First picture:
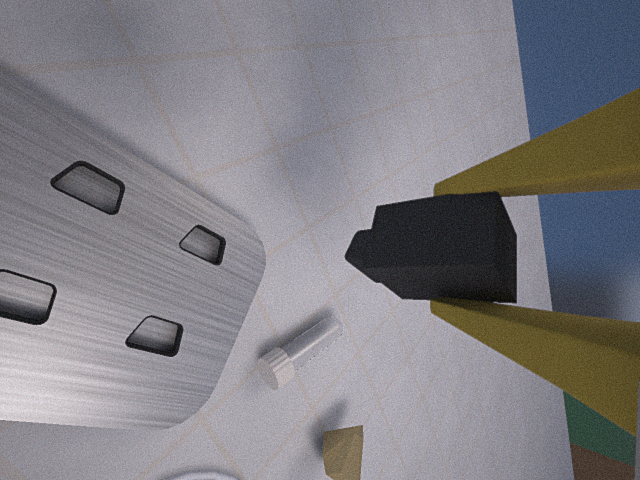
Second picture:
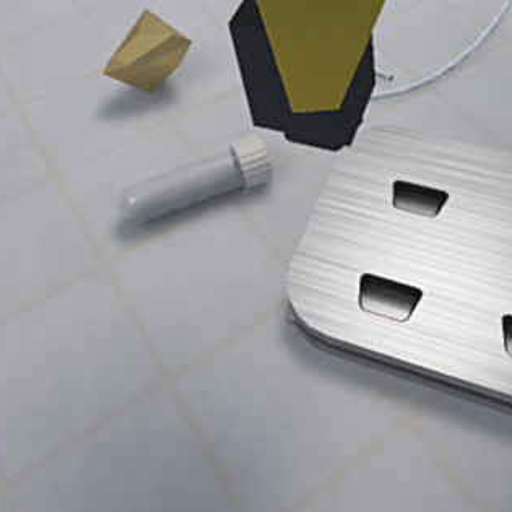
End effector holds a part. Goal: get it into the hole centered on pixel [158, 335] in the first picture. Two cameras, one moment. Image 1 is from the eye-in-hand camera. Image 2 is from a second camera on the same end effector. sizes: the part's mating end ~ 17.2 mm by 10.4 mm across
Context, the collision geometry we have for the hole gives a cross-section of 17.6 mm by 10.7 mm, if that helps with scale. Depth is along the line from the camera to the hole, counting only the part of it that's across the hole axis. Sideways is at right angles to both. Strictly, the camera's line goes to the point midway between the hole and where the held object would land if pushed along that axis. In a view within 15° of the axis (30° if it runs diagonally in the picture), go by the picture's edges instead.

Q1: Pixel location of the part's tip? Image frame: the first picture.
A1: [364, 255]

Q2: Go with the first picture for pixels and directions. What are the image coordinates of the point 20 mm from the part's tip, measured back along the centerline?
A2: [434, 251]

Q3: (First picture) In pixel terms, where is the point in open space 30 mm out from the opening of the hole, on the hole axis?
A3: [185, 357]

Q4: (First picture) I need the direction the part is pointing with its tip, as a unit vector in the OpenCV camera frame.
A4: [-0.73, 0.08, 0.68]

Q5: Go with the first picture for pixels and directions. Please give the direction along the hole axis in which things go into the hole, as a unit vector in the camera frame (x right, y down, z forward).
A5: [-0.68, 0.01, 0.74]

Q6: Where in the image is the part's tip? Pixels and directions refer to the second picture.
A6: [319, 129]

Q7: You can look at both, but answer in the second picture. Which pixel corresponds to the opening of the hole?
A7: [417, 198]

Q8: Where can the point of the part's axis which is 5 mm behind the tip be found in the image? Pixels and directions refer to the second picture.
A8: [317, 114]

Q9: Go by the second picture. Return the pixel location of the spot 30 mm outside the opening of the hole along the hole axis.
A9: [426, 137]

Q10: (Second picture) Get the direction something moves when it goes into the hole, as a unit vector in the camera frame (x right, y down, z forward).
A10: [0.05, 0.68, 0.73]

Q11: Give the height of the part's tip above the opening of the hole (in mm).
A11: 70 mm

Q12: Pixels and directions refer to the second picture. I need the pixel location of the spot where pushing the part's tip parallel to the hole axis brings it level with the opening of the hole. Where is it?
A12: [326, 293]

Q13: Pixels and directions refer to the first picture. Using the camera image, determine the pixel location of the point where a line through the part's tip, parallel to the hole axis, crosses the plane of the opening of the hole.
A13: [244, 252]

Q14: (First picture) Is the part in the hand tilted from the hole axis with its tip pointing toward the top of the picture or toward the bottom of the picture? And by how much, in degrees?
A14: down, 5°

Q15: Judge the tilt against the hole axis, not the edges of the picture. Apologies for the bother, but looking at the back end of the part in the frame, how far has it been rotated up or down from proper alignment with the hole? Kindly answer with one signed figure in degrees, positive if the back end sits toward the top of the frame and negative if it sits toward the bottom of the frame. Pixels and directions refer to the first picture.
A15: +5°

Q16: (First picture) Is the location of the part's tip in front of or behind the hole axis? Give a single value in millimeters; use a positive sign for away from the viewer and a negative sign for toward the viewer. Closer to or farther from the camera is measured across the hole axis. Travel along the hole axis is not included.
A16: +22

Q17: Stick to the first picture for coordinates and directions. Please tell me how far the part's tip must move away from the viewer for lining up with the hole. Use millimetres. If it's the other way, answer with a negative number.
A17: -22

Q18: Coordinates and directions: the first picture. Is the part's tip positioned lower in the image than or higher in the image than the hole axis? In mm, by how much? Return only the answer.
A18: higher, 41 mm

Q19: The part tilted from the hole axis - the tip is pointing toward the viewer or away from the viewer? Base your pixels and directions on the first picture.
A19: toward

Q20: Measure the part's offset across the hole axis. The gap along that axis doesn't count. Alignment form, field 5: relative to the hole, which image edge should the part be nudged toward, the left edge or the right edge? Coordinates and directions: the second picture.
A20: Right edge

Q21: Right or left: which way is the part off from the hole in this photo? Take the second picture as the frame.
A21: It's off to the left.
